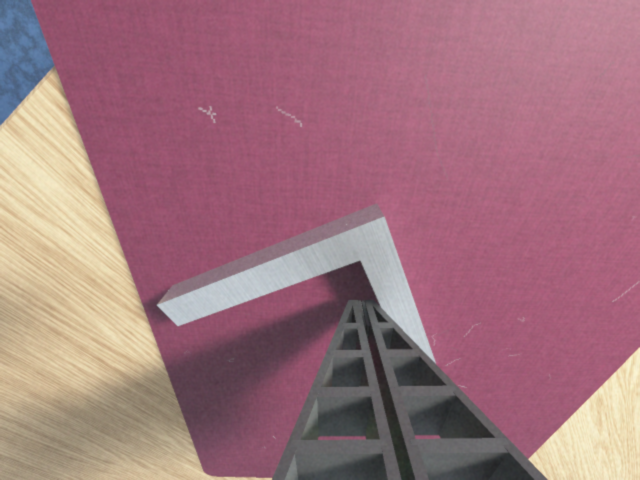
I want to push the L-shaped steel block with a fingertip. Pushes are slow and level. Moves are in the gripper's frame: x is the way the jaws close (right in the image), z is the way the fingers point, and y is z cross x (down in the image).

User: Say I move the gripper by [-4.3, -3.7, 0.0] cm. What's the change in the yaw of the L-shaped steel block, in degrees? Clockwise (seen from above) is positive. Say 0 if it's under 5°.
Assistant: 0

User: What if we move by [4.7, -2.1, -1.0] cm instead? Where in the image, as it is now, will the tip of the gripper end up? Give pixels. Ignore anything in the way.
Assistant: [473, 286]

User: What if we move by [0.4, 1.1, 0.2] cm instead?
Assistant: [366, 319]

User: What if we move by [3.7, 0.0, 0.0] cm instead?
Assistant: [432, 306]

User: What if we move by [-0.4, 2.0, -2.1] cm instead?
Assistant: [356, 369]
